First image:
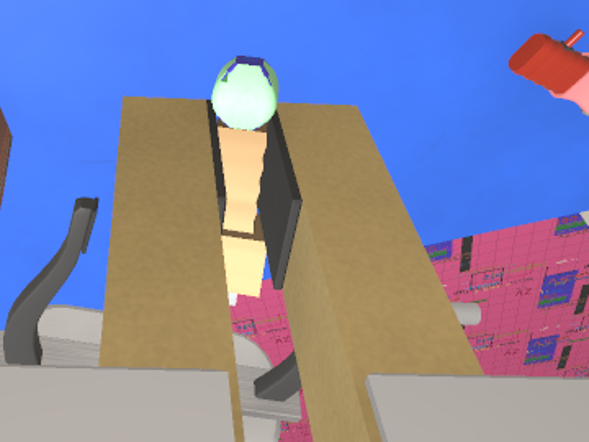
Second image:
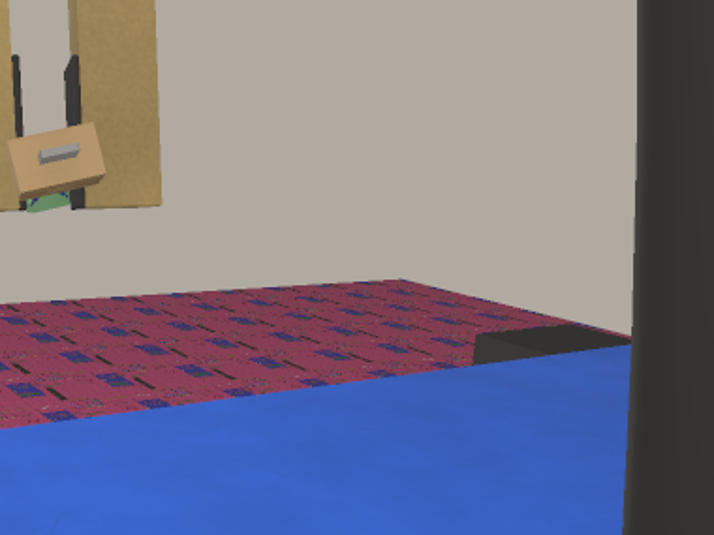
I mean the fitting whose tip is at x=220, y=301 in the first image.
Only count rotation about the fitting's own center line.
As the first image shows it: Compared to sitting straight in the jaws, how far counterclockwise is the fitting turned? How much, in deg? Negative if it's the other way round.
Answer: -11

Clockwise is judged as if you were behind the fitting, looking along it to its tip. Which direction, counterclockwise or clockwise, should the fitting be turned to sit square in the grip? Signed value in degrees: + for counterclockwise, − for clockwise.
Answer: 11

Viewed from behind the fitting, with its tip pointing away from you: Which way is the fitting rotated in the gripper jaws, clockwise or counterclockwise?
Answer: clockwise

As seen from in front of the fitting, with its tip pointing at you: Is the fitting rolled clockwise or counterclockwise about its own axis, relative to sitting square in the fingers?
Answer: counterclockwise
